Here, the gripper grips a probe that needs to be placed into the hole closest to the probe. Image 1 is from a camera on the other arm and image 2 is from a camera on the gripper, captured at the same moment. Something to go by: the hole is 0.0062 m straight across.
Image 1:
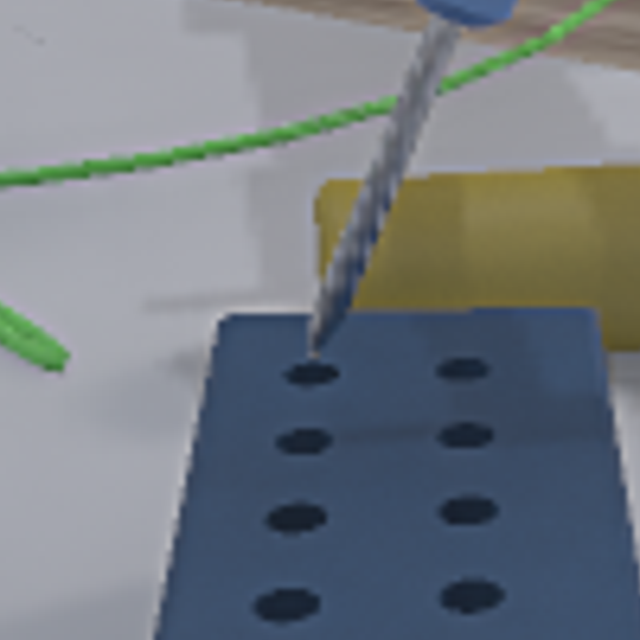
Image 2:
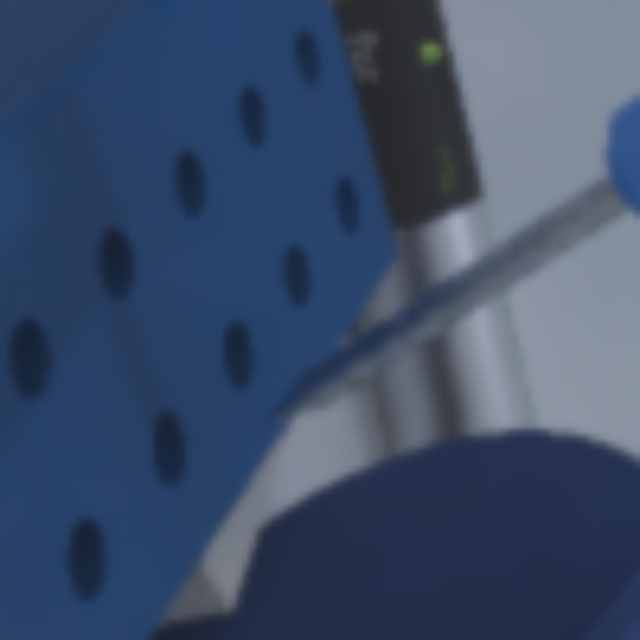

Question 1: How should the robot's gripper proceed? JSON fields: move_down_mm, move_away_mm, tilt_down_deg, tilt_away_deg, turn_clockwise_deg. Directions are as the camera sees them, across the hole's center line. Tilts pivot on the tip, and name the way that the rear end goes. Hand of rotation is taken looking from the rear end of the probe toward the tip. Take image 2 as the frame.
{"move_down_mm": 0.8, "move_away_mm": 1.0, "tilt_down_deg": 19, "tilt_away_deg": 14, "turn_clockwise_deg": 0}
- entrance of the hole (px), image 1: (304,441)
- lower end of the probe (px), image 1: (310,358)
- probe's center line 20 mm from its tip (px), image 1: (380,186)
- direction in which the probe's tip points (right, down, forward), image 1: [-0.42, 0.88, 0.22]
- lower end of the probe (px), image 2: (269,419)
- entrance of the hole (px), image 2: (169,448)
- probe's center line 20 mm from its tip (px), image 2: (450,301)
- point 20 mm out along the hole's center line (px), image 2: (393,405)
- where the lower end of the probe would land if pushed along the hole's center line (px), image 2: (163,440)
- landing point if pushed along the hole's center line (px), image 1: (315,439)

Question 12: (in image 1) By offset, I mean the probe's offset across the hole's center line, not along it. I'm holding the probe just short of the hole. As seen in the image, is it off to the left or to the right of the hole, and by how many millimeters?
To the right, 1.2 mm
